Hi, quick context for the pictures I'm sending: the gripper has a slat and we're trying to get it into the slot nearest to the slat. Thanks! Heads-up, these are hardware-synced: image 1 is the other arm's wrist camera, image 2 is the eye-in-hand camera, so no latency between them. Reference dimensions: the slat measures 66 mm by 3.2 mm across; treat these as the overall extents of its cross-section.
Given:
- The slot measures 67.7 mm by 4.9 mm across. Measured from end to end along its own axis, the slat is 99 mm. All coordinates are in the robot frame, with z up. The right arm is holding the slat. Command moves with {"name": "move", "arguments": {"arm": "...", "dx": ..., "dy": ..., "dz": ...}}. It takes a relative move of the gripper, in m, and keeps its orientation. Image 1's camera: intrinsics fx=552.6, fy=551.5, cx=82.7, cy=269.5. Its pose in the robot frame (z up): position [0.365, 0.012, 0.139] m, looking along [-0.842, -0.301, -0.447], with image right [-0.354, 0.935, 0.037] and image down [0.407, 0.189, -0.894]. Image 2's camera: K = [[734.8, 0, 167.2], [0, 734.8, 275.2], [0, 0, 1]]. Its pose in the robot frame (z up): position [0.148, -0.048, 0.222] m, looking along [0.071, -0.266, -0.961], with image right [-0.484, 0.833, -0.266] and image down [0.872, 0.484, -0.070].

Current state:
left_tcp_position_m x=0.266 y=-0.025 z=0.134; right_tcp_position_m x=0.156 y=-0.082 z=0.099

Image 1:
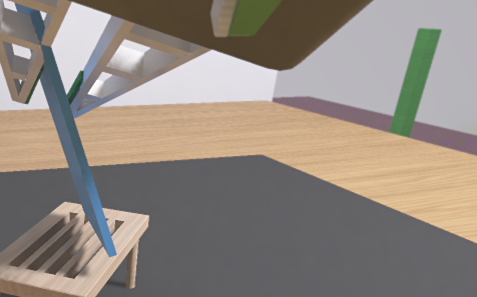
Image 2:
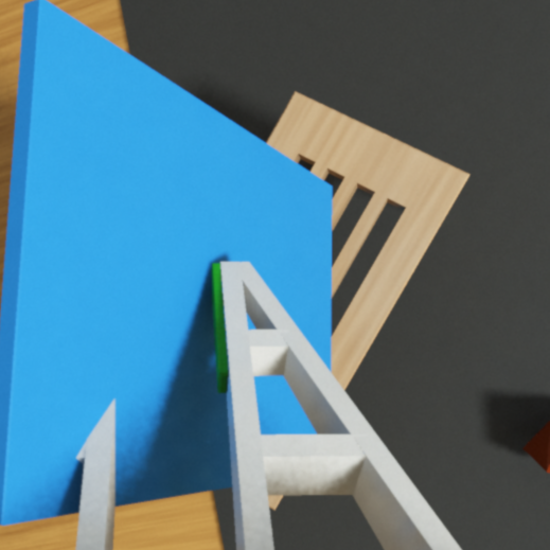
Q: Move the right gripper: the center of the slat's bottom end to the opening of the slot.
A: {"name": "move", "arguments": {"arm": "right", "dx": 0.000, "dy": 0.000, "dz": -0.007}}
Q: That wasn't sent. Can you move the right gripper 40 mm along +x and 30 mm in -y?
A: {"name": "move", "arguments": {"arm": "right", "dx": 0.040, "dy": -0.030, "dz": 0.000}}
